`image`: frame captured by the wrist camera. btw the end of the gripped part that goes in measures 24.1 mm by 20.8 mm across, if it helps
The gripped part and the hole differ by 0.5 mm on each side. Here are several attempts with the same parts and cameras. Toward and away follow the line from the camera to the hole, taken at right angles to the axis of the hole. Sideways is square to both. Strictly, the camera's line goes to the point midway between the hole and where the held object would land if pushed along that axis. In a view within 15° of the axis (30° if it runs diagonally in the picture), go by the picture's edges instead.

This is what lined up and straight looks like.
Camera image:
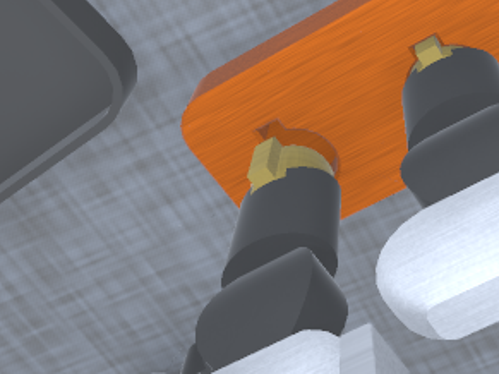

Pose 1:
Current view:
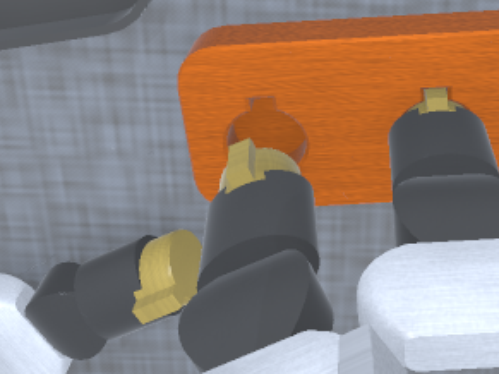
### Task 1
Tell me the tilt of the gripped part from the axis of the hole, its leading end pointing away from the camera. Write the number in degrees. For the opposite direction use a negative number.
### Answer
2
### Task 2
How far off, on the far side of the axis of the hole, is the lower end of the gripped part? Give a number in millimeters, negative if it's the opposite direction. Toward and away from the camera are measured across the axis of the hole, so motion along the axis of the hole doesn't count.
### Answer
3.0
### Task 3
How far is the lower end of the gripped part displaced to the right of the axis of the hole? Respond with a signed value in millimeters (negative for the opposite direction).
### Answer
1.0

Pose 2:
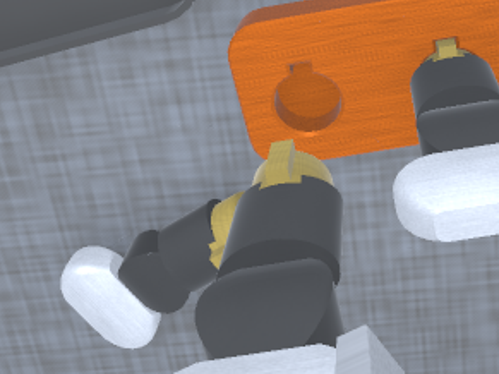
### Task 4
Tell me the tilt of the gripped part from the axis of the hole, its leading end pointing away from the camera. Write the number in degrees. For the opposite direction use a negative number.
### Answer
0
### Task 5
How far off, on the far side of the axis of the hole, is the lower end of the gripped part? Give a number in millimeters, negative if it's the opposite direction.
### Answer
0.2
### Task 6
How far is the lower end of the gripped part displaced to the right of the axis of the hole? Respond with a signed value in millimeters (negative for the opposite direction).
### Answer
-0.4

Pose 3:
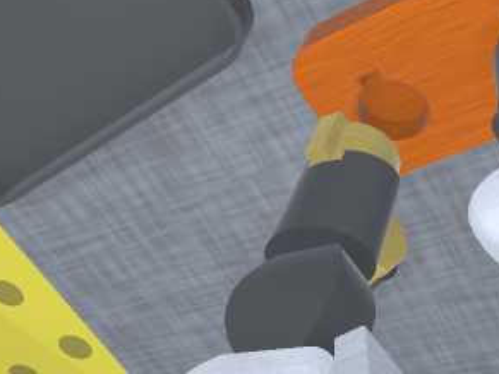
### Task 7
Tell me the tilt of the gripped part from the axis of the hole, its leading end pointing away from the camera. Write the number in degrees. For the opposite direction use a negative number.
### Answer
-6
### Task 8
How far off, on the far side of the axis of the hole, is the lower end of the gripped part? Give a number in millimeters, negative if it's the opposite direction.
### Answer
-7.5
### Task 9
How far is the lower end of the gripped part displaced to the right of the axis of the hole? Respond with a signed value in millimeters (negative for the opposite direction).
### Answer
-6.5

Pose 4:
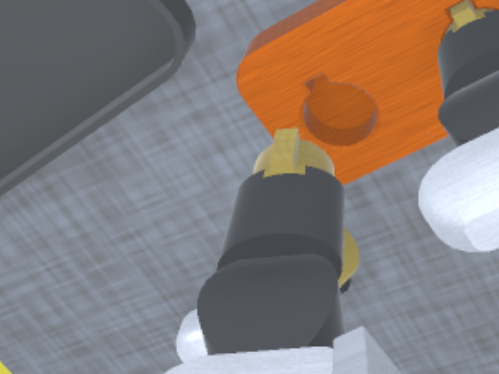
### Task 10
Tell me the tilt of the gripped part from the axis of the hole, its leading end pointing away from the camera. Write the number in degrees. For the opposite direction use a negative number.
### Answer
0
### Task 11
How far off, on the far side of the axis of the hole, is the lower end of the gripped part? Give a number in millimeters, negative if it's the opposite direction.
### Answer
2.4
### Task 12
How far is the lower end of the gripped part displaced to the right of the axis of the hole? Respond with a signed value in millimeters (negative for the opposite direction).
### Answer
-9.7

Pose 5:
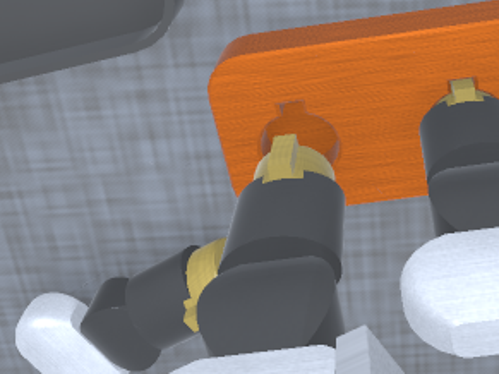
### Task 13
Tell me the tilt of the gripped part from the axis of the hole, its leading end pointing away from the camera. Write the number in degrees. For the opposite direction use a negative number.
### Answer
0
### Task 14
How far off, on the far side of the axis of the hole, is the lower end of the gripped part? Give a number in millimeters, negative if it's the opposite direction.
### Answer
0.1
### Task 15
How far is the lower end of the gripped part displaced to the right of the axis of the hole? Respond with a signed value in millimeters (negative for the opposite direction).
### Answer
0.1

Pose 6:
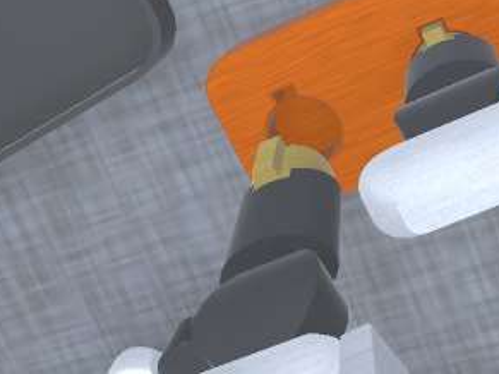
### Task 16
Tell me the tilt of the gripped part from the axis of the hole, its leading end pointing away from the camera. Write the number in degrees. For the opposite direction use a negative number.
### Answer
-7
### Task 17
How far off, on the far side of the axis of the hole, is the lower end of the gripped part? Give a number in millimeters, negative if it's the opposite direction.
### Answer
2.2
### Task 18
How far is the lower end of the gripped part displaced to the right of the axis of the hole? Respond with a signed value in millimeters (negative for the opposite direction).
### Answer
2.3

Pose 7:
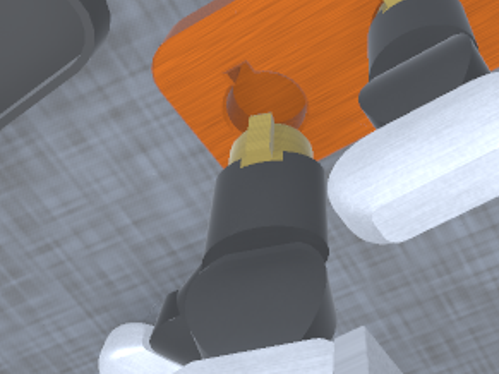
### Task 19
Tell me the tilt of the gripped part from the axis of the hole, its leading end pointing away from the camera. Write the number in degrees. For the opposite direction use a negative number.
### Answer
-6
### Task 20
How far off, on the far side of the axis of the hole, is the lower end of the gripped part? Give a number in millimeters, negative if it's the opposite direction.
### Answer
3.8
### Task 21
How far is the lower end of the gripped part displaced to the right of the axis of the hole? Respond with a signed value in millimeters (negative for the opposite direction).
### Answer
4.3
